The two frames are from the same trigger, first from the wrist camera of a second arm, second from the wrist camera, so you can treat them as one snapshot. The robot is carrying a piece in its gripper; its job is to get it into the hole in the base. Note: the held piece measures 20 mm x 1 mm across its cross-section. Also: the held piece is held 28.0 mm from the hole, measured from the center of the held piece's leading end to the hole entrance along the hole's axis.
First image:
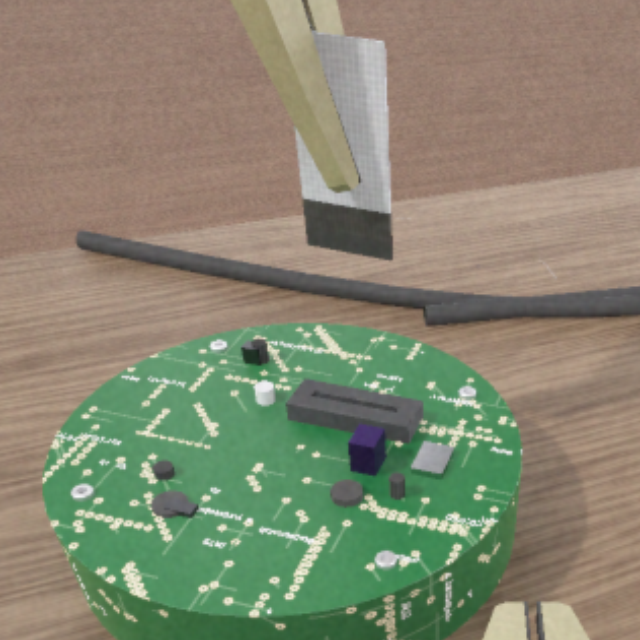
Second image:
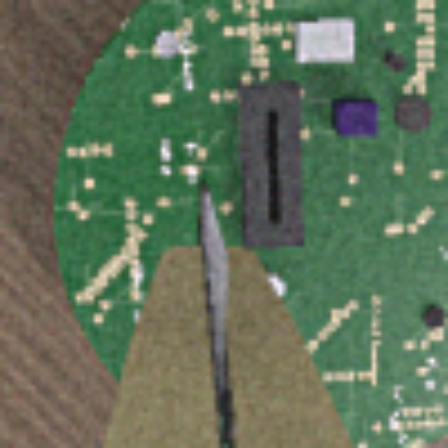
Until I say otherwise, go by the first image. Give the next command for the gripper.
Twist the piece 2.9° counterclockwise, as seen from its back end. Move the piece 2 mm left and 15 mm toward the camera. Then guide it straight in.
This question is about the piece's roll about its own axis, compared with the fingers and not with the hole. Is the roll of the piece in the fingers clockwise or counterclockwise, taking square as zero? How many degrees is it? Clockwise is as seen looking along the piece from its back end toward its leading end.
0.0°
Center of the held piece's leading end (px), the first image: [350, 251]
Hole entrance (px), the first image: [354, 400]
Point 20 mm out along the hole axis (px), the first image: [348, 321]
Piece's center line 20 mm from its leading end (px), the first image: [342, 154]
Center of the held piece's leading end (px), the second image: [201, 241]
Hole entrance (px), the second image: [273, 168]
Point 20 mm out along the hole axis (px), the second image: [289, 195]
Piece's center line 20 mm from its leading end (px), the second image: [210, 282]
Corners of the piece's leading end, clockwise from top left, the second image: [198, 178], [205, 178], [203, 303], [196, 303]
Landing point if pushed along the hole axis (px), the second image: [191, 197]
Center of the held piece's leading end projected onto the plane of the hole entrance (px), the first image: [358, 364]
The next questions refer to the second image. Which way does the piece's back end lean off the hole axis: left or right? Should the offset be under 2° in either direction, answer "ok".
ok
